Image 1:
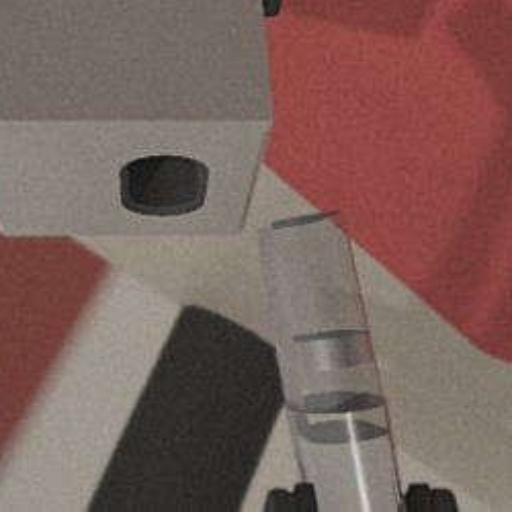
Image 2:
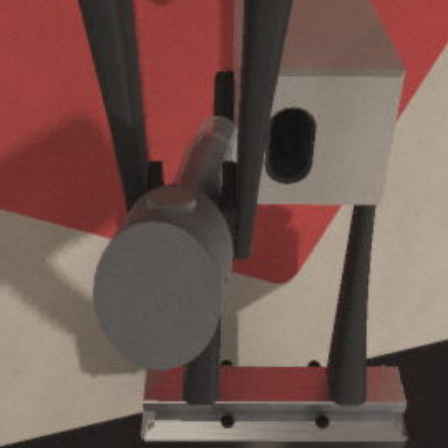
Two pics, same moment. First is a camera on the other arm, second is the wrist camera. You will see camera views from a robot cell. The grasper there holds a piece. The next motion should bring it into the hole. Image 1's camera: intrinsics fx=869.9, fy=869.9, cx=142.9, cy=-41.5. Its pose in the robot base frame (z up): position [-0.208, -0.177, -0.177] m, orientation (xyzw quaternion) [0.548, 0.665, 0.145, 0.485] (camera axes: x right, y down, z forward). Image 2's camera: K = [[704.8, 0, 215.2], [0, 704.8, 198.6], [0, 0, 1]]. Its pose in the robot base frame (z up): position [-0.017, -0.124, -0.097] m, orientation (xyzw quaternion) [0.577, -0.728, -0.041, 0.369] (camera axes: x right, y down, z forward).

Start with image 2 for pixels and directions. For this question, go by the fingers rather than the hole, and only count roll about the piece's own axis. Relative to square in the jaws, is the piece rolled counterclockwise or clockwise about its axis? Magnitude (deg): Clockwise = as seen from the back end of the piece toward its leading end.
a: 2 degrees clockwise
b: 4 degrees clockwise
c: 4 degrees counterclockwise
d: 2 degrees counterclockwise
b

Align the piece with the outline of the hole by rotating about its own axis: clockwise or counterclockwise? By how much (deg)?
Counterclockwise, 3 degrees

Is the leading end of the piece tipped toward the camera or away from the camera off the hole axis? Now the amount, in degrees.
Away, 15 degrees

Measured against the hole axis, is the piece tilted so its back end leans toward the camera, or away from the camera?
Toward

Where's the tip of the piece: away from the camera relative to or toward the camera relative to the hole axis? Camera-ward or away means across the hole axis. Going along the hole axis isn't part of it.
Toward

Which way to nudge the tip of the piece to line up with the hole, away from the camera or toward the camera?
Away

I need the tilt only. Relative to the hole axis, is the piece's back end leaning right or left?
Left

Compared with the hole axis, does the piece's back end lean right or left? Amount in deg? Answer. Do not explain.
Left, 6 degrees
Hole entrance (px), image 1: (163, 188)
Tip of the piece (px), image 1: (297, 221)
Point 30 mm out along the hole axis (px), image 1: (167, 459)
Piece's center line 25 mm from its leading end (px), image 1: (342, 448)
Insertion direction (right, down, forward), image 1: [0.00, -0.81, 0.59]
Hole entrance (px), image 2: (289, 147)
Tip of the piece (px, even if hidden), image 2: (217, 154)
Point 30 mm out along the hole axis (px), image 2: (303, 228)
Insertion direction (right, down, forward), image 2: [0.00, -0.59, 0.81]
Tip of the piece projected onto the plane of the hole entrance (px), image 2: (217, 144)
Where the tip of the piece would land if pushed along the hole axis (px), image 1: (293, 189)
